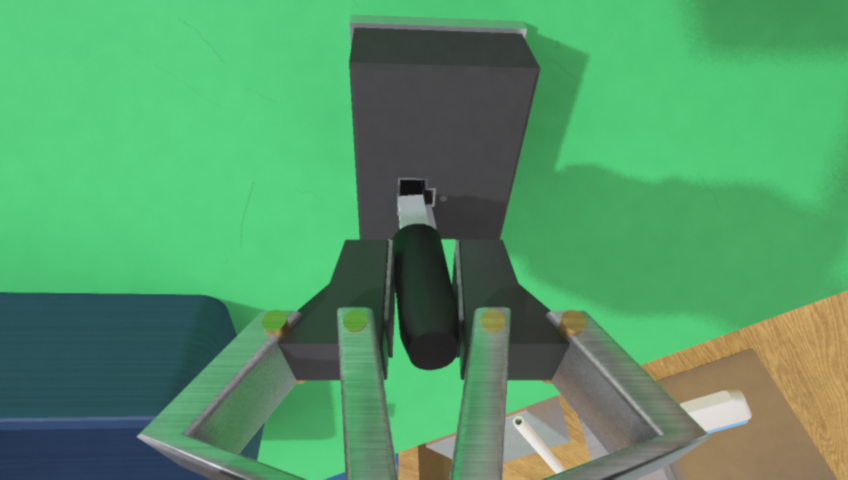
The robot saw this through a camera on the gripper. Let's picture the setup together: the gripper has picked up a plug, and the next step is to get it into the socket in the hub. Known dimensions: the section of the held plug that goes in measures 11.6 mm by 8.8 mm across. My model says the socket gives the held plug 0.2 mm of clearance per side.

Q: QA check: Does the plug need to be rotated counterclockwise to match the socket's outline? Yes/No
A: No
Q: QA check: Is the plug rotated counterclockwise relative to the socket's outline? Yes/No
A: Yes
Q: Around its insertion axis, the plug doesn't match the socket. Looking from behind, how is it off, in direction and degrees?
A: Counter-clockwise by 3°
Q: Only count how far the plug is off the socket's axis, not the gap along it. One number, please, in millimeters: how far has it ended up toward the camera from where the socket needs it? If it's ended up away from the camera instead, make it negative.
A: -3.5 mm
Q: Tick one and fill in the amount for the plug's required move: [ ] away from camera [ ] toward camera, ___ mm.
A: Toward camera, 3.5 mm
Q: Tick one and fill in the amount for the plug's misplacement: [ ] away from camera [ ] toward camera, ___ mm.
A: Away from camera, 3.5 mm
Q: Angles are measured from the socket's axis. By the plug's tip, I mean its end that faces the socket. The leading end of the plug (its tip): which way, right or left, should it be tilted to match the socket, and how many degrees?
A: Right, 4°
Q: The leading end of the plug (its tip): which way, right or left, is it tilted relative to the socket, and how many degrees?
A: Left, 4°
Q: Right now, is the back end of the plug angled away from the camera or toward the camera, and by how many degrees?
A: Toward the camera, 7 degrees
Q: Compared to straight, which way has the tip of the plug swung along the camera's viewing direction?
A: Away from the camera
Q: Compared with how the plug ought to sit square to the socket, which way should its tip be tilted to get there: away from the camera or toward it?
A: Toward it
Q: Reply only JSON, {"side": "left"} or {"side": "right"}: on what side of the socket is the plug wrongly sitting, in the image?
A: {"side": "left"}
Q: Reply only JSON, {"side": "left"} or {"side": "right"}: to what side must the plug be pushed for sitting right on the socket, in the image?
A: {"side": "right"}
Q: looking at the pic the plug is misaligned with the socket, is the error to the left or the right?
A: to the left
